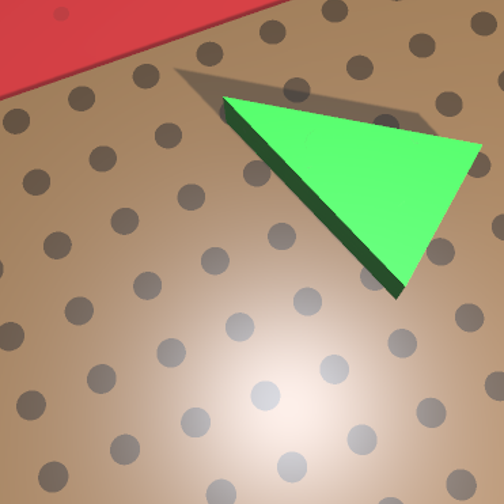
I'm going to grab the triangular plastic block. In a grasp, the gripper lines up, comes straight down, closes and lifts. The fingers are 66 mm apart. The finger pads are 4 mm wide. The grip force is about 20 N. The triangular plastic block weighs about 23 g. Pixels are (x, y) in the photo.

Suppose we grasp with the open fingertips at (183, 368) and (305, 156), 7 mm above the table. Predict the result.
A finger hits the triangular plastic block on the way in.
